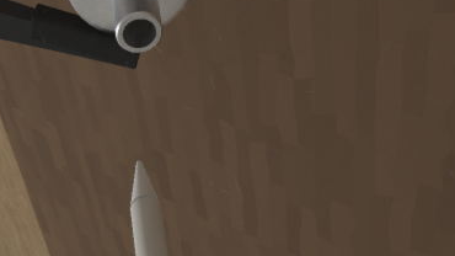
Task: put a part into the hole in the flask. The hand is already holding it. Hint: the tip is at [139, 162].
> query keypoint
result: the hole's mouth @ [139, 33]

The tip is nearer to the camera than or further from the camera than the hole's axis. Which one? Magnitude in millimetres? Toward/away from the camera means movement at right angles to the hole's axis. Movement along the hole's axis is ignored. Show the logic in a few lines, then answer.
Tip at [139, 162], hole at [139, 33]
Gap along the axis ≈ 11.5 mm
Pushed straight in, it lands at [135, 131]
Its miss has a component of 95.8 px further from the camera
Scale that way ≈ 3.04 px/mm
Offset = 95.8 / 3.04 = 31.5 mm
Answer: 31.5 mm further

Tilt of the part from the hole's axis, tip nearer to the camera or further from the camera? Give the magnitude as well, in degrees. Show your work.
Tip at [139, 162]
30 mm back along its center line: [150, 242]
If it were straight, that would be at [149, 253]
The difference has a component of 9.6 px nearer to the camera
At about 2.35 px/mm, that's 9.6 / 2.35 = 4.1 mm
Its tail end leans asin(4.1 / 30) = 8° that way, so its tip points further from the camera
Answer: 8° further

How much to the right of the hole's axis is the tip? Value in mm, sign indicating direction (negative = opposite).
-4.1

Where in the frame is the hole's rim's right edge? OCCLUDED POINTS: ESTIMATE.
[156, 31]
